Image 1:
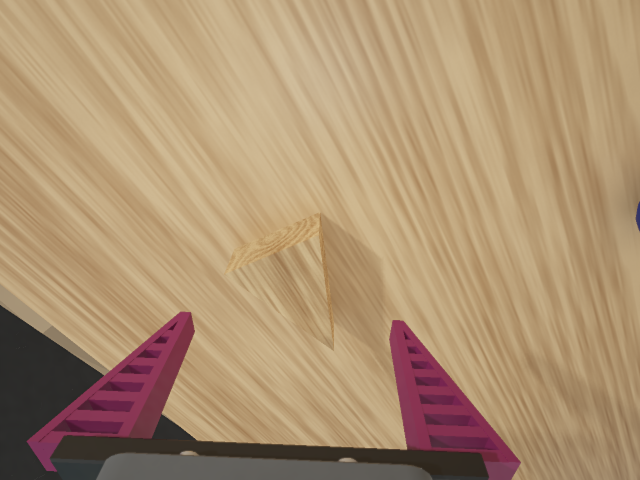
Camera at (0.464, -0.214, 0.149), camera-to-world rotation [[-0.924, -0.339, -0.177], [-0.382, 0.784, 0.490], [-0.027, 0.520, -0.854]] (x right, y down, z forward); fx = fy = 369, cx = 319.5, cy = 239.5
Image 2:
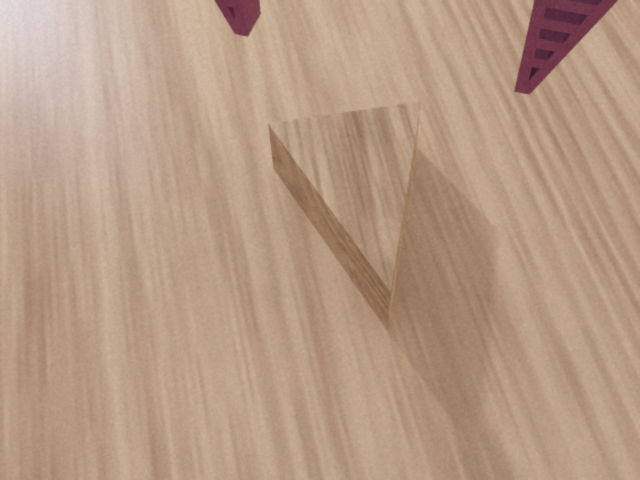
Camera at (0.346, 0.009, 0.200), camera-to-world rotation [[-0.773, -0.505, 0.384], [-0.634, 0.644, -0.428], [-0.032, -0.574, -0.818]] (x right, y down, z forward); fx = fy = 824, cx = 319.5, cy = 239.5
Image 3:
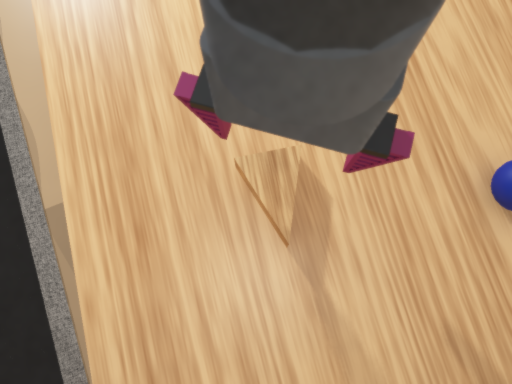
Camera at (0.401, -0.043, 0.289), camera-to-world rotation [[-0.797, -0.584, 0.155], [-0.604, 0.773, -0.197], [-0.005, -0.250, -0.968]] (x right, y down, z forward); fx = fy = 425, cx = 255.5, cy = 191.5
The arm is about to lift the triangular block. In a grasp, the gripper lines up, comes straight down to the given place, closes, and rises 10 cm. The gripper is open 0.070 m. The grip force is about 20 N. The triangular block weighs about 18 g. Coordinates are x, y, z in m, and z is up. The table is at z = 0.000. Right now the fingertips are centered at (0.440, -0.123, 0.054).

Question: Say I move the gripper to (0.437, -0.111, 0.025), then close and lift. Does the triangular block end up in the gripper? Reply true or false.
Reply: false

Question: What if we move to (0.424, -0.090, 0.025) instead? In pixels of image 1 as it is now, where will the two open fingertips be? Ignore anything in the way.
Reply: (230, 334) and (379, 340)

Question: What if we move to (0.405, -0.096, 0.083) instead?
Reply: (249, 465) and (455, 474)

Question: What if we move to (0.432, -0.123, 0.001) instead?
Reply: (244, 248) and (390, 253)

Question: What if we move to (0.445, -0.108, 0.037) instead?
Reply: (185, 314) and (355, 321)

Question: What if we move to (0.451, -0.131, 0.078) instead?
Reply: (134, 350) and (381, 360)

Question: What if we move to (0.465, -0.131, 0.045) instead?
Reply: (137, 265) and (335, 273)

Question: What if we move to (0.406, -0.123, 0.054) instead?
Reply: (284, 349) and (473, 357)
